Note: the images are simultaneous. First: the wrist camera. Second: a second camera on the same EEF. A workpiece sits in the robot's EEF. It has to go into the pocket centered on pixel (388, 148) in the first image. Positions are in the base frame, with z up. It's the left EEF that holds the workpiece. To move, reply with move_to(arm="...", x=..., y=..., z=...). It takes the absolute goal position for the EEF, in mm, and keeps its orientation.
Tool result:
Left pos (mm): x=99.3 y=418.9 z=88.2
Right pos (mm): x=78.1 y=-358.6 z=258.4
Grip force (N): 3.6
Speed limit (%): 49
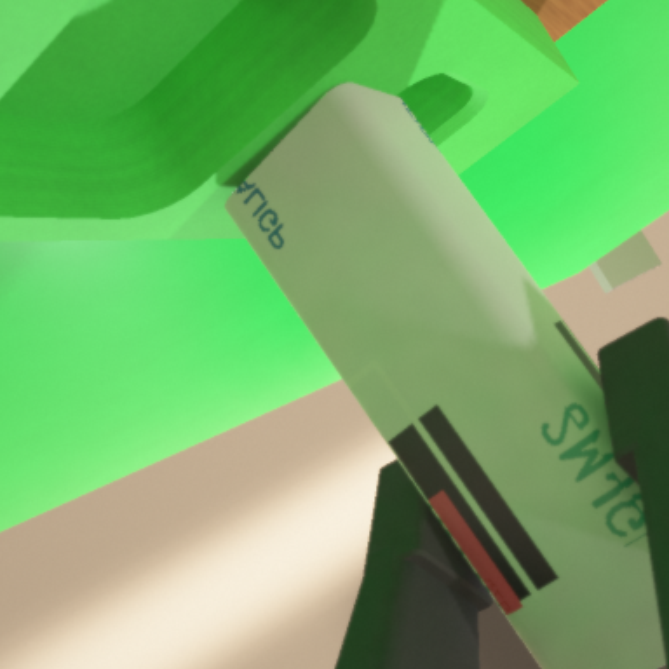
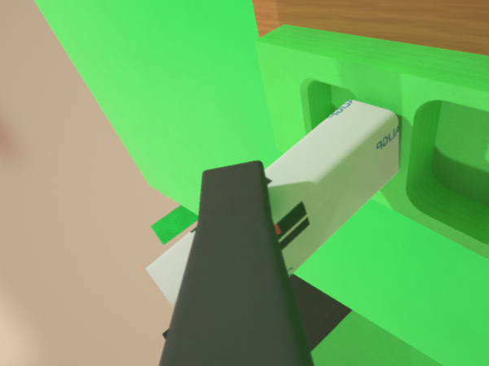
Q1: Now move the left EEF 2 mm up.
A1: move_to(arm="left", x=99.3, y=418.9, z=90.2)

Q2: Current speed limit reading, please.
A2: 49%
